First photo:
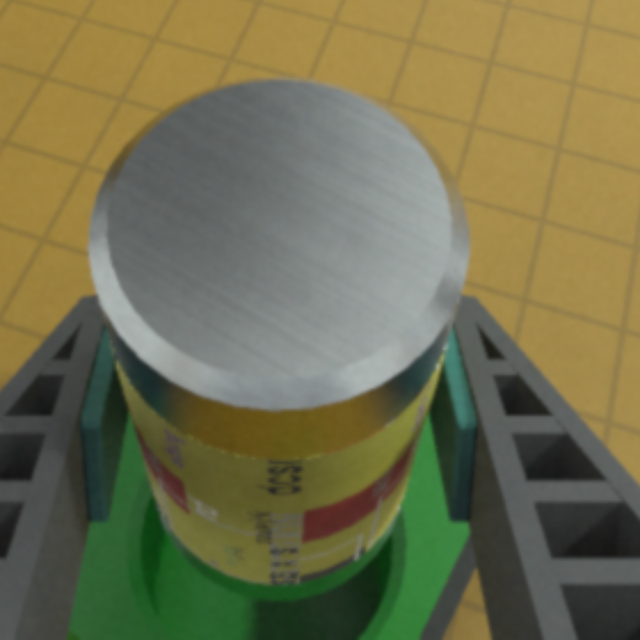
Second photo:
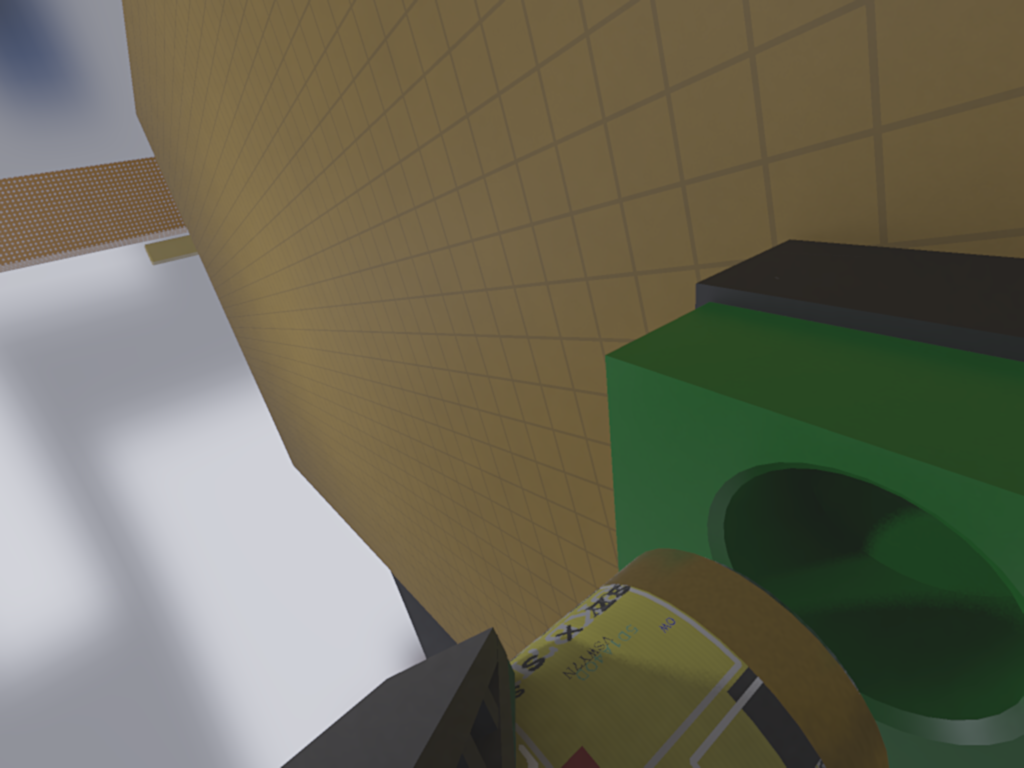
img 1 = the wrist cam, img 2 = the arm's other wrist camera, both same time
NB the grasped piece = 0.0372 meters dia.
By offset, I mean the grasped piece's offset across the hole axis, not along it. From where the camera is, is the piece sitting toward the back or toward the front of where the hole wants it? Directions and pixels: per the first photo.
back
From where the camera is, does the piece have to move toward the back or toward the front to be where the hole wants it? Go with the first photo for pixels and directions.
front
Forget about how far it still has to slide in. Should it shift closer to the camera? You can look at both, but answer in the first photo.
Yes
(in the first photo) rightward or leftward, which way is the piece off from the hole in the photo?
rightward
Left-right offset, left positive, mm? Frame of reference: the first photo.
-2.0 mm
